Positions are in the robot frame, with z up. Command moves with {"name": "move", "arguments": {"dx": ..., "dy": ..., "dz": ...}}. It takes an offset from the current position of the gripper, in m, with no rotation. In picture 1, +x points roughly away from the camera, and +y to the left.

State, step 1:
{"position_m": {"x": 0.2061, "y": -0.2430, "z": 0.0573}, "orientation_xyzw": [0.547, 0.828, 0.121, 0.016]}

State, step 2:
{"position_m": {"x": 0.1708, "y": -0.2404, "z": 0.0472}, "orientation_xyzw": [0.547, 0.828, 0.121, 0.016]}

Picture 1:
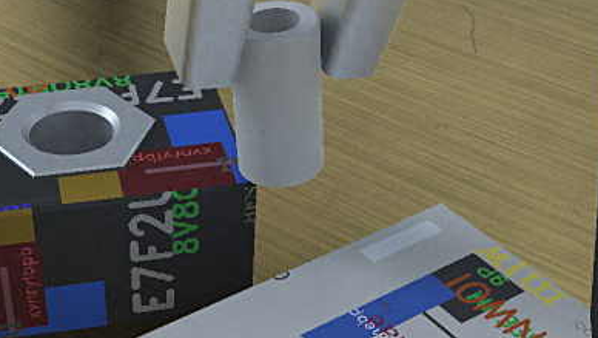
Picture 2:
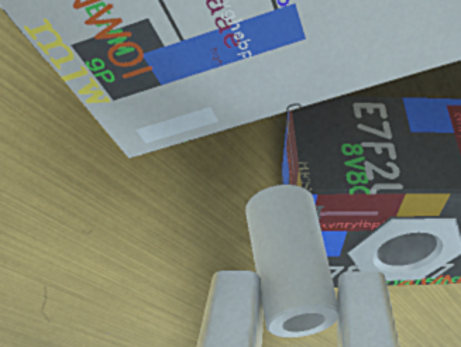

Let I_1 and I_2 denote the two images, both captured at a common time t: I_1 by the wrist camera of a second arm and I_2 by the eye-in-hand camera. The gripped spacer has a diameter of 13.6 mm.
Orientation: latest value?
[0.547, 0.828, 0.121, 0.016]

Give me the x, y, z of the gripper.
{"x": 0.1708, "y": -0.2404, "z": 0.0472}

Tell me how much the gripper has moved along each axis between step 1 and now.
{"x": -0.0353, "y": 0.0026, "z": -0.0101}
